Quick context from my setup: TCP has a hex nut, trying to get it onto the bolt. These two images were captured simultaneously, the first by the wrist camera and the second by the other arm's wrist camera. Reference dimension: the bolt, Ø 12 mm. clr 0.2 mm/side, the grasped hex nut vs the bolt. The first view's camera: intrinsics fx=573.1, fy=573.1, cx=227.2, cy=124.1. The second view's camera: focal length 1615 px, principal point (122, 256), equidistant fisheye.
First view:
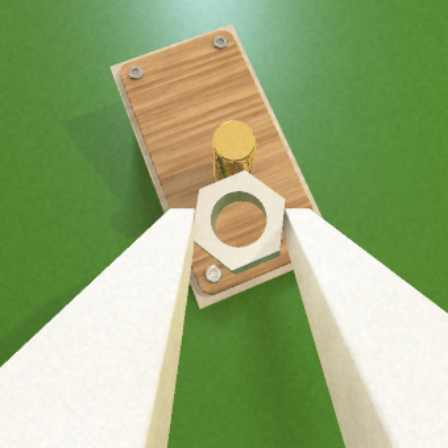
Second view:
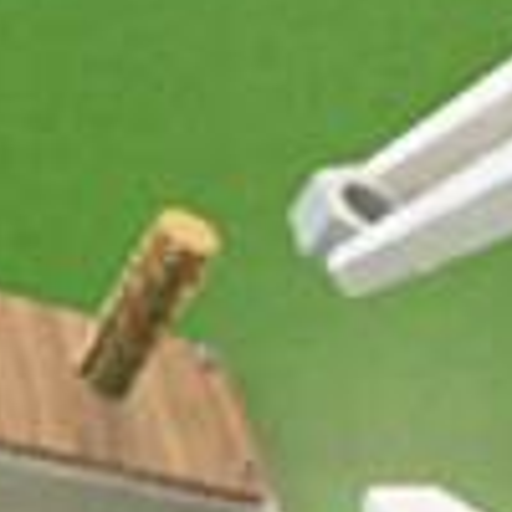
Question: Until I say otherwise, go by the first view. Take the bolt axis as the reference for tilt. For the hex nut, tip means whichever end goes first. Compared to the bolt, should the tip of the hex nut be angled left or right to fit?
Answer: Left.
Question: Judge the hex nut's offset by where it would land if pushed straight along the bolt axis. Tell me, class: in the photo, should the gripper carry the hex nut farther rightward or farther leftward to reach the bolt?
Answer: It should carry it farther leftward.
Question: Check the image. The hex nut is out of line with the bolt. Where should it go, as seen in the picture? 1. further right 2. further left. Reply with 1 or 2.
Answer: 2
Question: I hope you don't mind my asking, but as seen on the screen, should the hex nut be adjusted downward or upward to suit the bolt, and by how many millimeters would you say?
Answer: Upward, 25 mm
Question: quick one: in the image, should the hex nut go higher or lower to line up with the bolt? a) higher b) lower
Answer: a
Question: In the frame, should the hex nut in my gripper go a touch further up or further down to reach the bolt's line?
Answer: up
